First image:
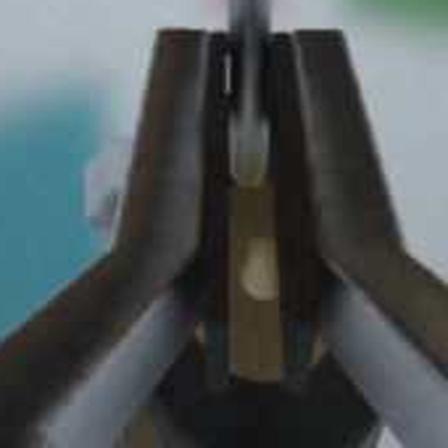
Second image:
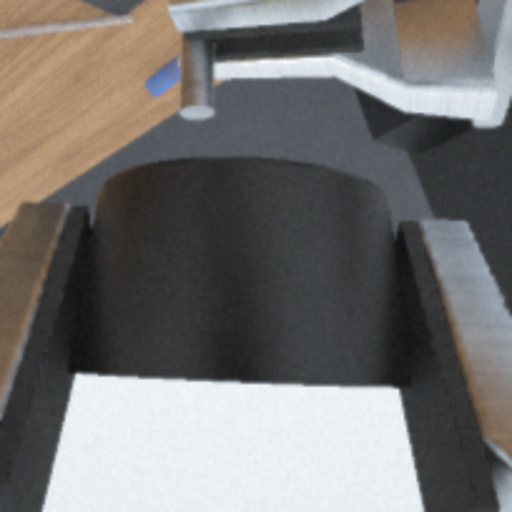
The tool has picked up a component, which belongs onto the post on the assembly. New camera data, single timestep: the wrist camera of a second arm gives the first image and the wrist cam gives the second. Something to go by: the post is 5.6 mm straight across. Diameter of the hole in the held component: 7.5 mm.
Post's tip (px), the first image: [248, 167]
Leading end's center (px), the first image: [262, 267]
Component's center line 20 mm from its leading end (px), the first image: [263, 324]
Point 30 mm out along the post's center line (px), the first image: [247, 278]
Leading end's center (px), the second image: [243, 198]
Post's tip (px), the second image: [197, 112]
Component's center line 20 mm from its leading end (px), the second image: [238, 368]
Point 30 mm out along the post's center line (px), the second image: [195, 340]
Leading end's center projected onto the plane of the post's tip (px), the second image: [239, 112]
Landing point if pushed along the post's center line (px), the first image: [264, 215]
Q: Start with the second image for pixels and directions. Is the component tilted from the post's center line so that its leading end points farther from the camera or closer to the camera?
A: Closer
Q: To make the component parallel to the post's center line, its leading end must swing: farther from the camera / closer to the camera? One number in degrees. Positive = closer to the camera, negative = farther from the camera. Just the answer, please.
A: -2
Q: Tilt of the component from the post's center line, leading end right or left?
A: Right
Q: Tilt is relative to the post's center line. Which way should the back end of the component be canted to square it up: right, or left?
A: It should be canted right.
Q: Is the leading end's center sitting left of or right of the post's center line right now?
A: Right
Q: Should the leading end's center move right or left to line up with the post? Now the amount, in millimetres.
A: Left, 6.8 mm
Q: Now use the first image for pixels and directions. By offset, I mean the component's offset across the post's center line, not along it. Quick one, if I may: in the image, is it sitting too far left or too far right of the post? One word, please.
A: right
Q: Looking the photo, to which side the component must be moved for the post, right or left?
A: Left
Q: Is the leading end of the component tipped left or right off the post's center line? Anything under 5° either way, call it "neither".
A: neither
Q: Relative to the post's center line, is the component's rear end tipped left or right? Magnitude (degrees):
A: Right, 1°
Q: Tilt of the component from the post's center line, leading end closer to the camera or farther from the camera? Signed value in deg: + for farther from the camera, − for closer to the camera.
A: -5
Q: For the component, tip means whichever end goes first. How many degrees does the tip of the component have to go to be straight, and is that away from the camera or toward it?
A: 5°, away from the camera
